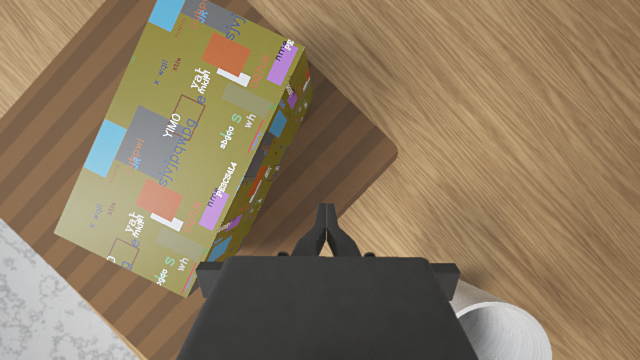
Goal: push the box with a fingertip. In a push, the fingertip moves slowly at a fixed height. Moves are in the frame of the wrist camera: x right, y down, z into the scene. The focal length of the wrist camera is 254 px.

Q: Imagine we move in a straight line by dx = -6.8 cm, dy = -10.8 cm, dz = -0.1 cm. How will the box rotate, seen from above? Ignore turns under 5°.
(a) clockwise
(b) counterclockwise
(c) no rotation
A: b

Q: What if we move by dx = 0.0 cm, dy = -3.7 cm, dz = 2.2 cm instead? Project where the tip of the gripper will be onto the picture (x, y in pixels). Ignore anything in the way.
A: (325, 155)

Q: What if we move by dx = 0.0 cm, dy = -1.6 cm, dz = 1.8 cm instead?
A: (324, 184)
